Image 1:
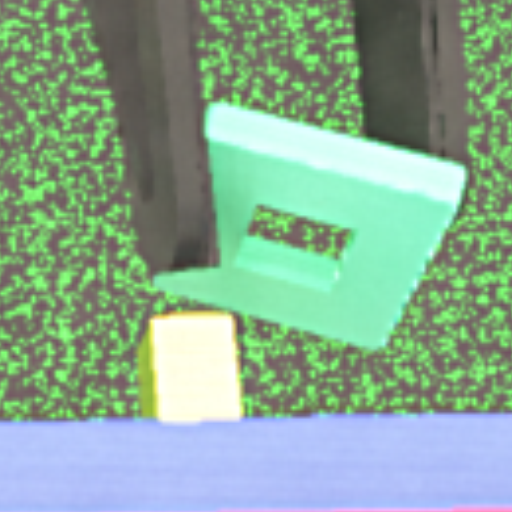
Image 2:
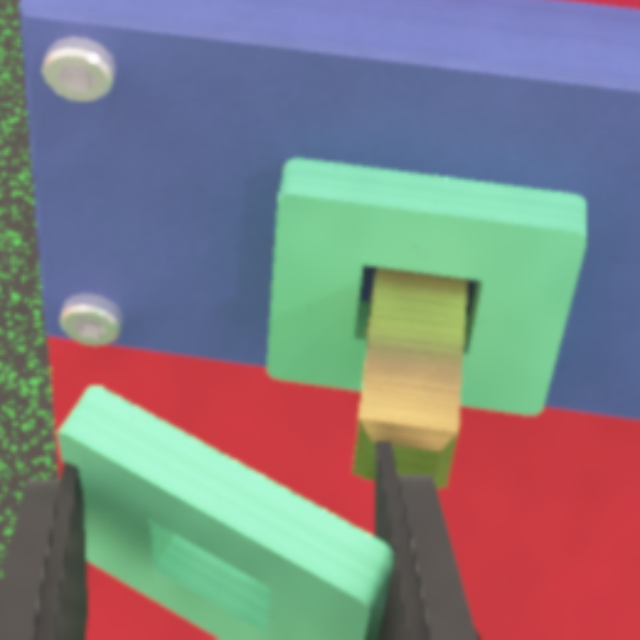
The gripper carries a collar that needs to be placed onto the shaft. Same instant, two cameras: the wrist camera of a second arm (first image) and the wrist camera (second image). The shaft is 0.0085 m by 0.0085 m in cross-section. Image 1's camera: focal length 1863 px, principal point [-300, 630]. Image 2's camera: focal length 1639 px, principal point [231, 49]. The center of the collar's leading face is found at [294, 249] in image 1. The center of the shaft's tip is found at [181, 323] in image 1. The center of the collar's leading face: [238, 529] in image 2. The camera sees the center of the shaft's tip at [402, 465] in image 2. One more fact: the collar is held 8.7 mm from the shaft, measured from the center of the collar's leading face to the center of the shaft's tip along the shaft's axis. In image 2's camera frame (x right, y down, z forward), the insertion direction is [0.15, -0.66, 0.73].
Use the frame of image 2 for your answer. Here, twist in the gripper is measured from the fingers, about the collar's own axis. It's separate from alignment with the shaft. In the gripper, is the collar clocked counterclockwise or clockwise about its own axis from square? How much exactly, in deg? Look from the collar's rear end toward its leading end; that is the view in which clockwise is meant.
1° clockwise

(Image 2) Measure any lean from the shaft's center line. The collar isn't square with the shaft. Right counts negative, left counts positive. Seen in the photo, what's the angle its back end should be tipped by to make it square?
-21°

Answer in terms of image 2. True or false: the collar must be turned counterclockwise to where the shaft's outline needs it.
True

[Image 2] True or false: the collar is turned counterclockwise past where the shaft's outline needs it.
False

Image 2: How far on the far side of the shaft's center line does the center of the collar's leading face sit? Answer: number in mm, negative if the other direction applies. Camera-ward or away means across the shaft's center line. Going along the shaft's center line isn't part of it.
-0.1

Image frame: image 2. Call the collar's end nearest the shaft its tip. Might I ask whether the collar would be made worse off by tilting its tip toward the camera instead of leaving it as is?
Yes

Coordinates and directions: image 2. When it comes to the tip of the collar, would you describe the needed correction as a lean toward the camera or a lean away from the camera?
Away

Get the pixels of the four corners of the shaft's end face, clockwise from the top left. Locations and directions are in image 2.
[371, 441], [440, 451], [432, 489], [366, 479]

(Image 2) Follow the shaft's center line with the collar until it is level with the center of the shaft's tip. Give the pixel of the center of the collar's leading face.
[253, 442]

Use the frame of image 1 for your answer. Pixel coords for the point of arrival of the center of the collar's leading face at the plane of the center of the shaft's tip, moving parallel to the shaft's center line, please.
[301, 320]

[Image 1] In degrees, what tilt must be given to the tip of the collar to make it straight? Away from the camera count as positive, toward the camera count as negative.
+16°
